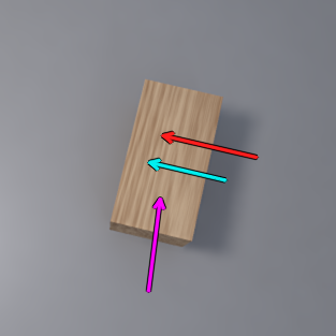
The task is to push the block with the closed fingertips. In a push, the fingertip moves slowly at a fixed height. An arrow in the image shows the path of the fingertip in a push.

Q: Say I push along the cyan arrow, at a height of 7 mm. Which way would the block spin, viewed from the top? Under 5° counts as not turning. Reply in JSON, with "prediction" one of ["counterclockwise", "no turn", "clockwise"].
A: {"prediction": "counterclockwise"}
